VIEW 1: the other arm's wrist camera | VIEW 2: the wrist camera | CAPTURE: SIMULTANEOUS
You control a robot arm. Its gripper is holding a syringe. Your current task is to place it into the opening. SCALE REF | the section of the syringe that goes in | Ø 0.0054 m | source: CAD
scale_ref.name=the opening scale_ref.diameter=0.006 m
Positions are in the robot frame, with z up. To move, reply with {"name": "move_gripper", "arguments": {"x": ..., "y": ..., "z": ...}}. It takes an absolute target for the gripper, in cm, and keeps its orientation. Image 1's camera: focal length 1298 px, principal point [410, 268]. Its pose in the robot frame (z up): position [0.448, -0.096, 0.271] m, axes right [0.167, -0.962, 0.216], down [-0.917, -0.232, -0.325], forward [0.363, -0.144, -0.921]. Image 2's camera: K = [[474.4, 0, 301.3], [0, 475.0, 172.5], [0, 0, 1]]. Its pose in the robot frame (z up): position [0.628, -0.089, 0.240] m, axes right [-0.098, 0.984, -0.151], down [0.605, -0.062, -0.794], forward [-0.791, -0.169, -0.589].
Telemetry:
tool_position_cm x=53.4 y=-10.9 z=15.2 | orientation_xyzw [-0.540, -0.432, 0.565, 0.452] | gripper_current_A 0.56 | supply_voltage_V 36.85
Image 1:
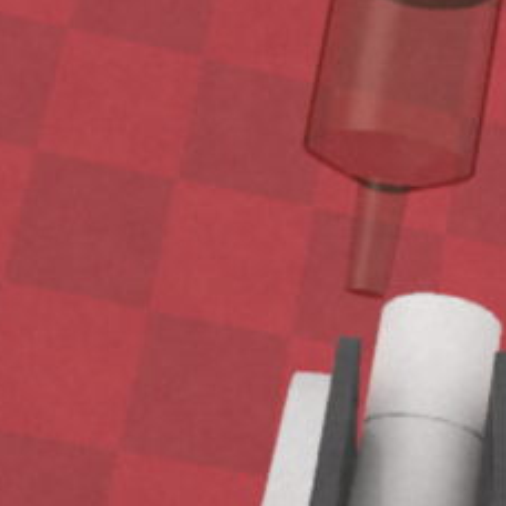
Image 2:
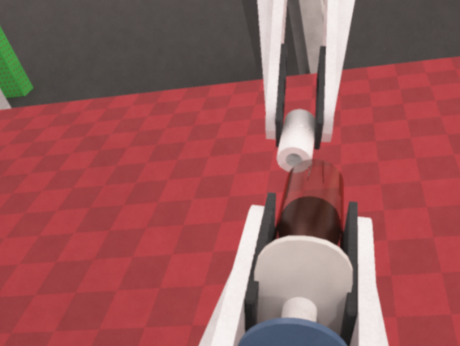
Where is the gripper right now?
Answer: x=53.4 y=-10.9 z=15.2
